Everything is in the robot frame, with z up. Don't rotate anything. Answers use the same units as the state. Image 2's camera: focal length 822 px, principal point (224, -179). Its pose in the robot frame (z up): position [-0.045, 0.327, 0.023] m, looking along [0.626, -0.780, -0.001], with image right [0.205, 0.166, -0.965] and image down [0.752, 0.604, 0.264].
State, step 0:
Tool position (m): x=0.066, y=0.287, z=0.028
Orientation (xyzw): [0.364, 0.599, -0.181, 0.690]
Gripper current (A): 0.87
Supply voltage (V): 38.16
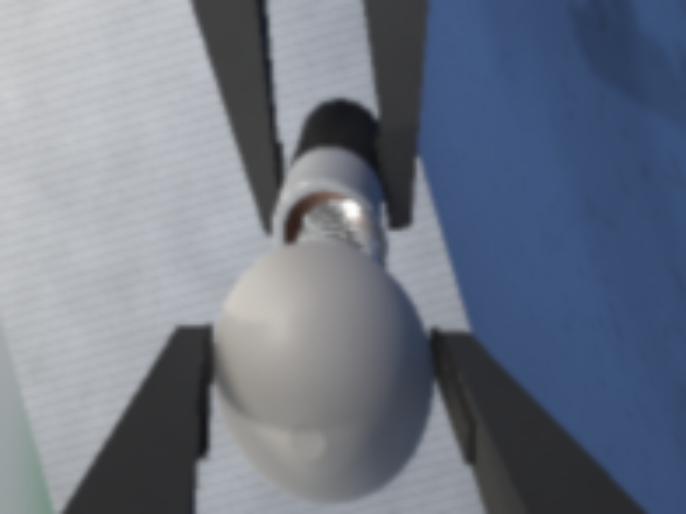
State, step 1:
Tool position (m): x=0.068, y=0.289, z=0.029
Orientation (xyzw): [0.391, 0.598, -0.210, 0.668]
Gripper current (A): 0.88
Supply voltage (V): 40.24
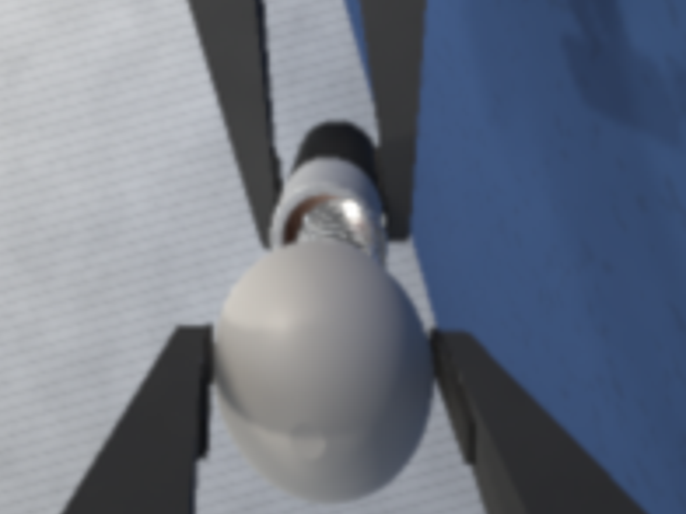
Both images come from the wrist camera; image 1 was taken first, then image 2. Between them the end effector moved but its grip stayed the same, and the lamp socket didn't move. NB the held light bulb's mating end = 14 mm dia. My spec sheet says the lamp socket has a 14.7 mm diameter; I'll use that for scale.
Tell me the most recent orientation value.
[0.391, 0.598, -0.210, 0.668]
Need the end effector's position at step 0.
x=0.066, y=0.287, z=0.028
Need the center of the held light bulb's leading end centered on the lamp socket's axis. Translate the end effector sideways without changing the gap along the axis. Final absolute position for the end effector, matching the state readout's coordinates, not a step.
x=0.070, y=0.290, z=0.033
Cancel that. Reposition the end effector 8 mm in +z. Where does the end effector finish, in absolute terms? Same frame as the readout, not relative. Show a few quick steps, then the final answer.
Now at x=0.068, y=0.289, z=0.029
Move by x=0.000, y=0.000, z=0.008
x: 0.068 + 0.000 = 0.068
y: 0.289 + 0.000 = 0.289
z: 0.029 + 0.008 = 0.037
Answer: x=0.068, y=0.289, z=0.037
